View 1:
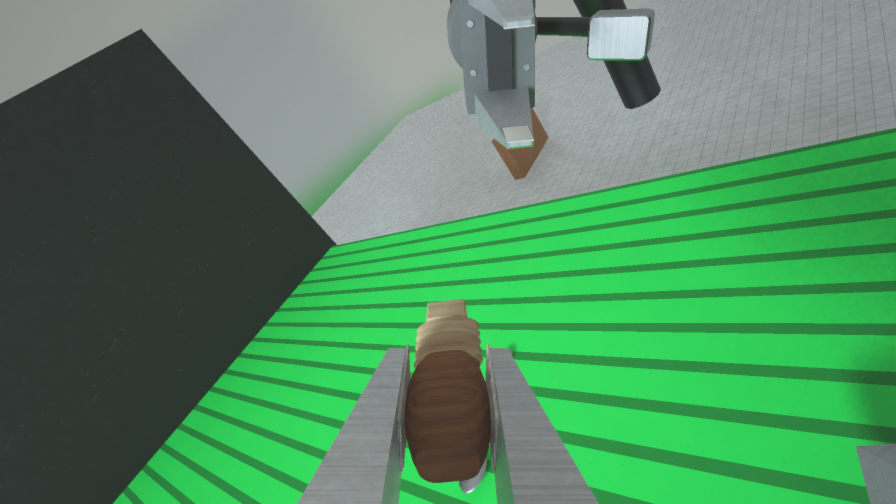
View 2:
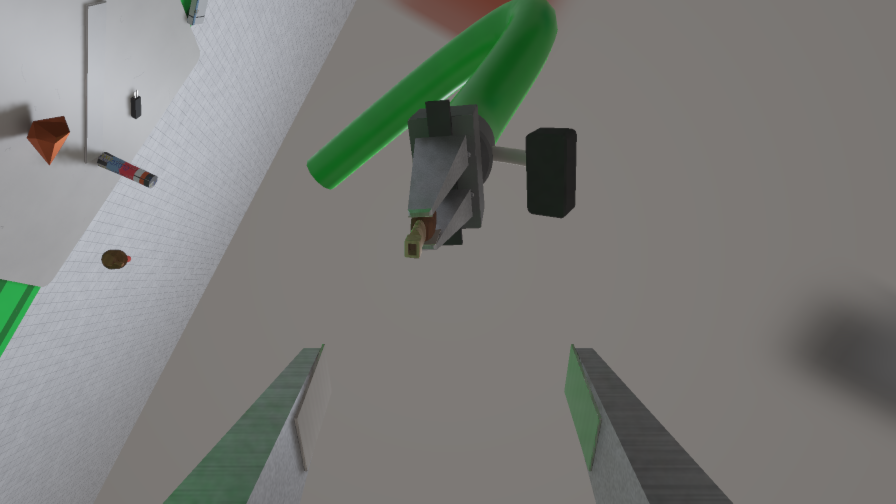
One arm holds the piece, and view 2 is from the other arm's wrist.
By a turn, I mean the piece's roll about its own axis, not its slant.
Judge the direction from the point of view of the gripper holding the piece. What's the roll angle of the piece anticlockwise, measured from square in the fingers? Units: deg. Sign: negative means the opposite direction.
8

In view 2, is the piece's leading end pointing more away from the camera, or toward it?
toward
